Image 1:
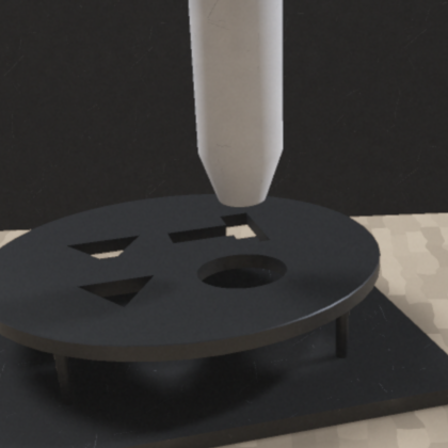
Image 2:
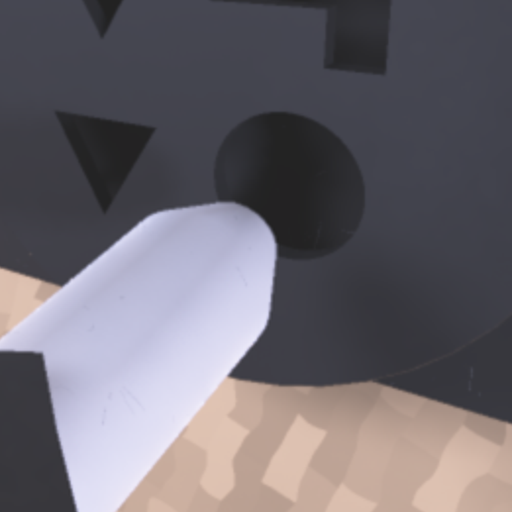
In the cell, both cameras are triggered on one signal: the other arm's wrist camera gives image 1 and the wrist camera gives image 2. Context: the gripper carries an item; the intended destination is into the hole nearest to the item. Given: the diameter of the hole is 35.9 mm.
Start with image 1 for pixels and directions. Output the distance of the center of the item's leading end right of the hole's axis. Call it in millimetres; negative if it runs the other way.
1.5

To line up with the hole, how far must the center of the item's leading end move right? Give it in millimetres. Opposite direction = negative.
-1.5

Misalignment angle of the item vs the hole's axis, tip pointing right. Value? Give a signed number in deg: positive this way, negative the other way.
-0.9

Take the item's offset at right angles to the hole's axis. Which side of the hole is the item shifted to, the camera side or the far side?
The camera side, 1.7 mm.

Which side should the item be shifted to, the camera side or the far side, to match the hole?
The far side, 1.7 mm.

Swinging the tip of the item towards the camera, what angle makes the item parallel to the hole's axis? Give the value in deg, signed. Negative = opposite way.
5.0

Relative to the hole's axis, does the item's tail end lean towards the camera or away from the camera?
Towards
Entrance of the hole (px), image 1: (241,270)
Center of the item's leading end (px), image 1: (242,197)
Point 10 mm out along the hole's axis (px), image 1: (240,246)
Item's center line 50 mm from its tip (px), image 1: (237,57)
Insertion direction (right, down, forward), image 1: [0.07, 0.86, 0.50]
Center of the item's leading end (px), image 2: (235,241)
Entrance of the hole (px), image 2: (285,186)
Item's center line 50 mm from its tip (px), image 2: (107,369)
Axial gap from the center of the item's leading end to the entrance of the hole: 29.8 mm
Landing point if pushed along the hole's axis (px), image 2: (290,195)
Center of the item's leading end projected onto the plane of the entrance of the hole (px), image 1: (245,272)
